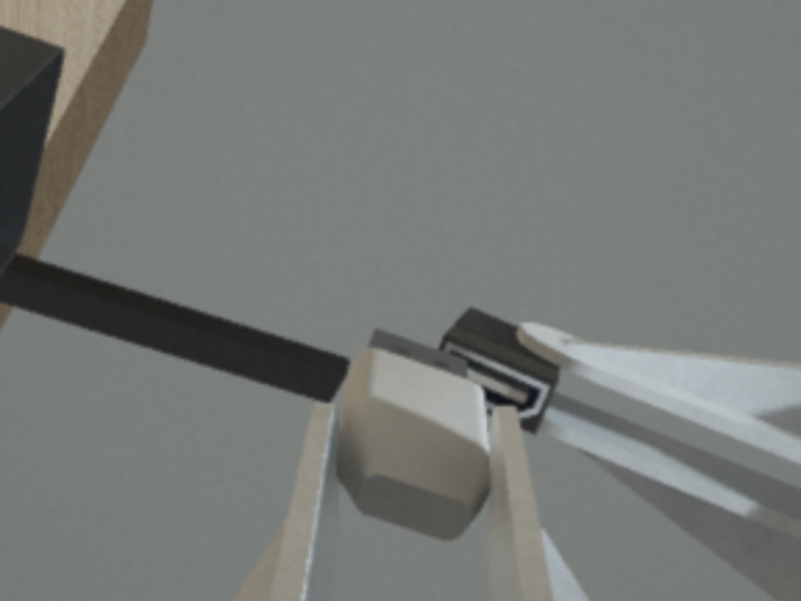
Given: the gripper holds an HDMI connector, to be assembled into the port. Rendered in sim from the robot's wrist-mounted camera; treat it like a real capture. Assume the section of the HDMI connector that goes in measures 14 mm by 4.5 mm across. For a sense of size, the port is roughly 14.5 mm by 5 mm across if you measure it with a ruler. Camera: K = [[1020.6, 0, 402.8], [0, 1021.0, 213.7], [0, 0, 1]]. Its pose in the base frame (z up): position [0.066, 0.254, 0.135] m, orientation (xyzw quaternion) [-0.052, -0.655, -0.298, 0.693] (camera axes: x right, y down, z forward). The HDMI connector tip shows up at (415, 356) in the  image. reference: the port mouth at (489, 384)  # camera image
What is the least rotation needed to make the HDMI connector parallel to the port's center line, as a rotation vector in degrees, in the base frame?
[2, 15, -15]
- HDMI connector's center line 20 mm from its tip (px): (414, 433)
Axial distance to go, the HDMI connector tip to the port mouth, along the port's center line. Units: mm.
Can't tell exactly from nearly end-on: roughly 0 to 15 mm. A look from the side would settle it.
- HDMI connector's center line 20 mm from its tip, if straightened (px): (389, 381)
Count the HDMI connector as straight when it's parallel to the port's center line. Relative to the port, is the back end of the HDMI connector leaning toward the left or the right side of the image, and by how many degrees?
Toward the right side, 8.6 degrees
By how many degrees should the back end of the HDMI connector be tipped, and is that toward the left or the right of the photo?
8.6°, toward the left.
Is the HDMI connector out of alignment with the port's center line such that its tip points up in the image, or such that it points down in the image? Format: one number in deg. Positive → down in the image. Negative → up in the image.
-19.2
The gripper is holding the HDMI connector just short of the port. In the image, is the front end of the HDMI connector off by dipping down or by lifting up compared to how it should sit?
up
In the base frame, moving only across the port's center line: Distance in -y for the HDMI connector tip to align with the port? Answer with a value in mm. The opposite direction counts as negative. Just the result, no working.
0.4
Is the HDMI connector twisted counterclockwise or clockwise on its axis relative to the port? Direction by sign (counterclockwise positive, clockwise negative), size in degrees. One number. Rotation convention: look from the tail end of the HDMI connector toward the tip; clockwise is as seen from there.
-0.6
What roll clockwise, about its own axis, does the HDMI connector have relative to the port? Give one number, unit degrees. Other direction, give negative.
0.6
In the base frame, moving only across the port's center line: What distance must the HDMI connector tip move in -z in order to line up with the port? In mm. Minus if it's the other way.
-10.7
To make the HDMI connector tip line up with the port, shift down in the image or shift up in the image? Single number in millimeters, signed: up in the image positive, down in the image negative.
-4.6
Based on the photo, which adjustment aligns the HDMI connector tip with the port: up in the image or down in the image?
Down
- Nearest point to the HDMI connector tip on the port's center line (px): (486, 390)
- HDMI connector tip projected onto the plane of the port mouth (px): (420, 351)
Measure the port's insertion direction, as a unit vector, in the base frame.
[-0.88, 0.37, 0.29]
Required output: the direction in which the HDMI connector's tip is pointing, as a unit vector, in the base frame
[-0.99, 0.14, 0.03]
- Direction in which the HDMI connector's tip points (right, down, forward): [0.02, -0.35, 0.94]
